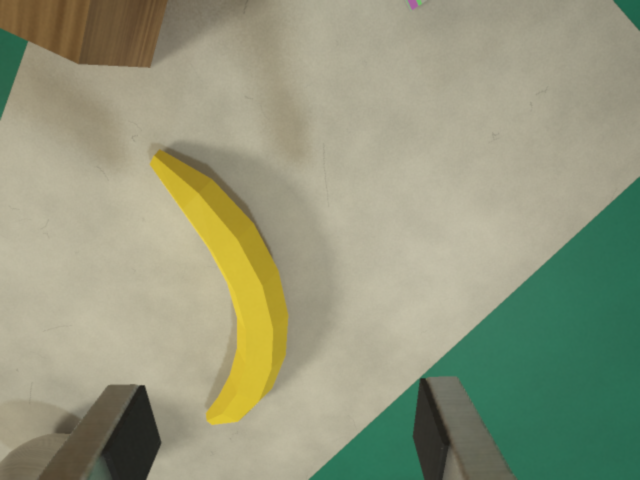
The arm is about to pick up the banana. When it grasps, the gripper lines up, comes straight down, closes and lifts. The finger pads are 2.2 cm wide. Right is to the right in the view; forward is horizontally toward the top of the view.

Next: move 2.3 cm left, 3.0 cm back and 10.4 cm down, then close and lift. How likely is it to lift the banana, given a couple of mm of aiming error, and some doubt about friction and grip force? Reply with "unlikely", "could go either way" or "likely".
likely

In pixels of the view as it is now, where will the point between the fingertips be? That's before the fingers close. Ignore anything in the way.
(259, 295)

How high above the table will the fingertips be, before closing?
0.5 cm

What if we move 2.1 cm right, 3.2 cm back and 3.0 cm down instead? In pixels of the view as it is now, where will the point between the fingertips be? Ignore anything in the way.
(349, 404)

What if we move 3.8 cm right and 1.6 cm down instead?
(409, 367)

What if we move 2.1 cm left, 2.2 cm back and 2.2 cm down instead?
(232, 403)

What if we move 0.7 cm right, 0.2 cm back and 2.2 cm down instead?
(311, 358)

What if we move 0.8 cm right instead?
(313, 410)

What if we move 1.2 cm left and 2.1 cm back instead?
(246, 463)

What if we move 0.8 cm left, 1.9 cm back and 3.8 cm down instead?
(273, 364)
